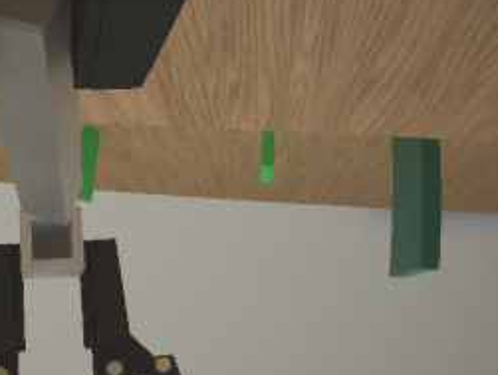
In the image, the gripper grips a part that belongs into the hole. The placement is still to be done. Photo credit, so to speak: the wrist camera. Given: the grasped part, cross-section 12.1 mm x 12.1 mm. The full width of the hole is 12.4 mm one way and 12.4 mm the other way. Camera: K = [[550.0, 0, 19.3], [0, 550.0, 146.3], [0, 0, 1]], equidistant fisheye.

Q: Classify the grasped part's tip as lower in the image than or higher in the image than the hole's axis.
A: higher
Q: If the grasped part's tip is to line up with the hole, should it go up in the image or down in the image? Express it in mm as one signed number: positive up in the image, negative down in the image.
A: -4.9
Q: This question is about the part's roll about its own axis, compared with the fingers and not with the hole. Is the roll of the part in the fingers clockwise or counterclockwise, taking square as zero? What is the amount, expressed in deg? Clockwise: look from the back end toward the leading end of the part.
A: clockwise, 24°
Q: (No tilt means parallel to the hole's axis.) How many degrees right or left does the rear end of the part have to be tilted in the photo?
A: 5° right.
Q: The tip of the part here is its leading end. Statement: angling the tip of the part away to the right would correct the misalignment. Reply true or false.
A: false
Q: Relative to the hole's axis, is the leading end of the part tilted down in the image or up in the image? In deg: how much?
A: down, 9°
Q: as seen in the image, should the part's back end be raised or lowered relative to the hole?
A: it should be lowered.
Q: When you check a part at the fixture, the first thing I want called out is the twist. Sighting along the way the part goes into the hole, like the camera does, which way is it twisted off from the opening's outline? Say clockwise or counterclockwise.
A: clockwise
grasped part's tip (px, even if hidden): (52, 200)
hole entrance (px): (51, 238)
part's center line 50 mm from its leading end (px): (34, 88)
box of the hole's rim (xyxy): [30, 217, 72, 259]
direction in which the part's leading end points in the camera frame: [0.12, 0.49, 0.86]
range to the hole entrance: 17.0 cm
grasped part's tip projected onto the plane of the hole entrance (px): (50, 222)
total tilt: 11°
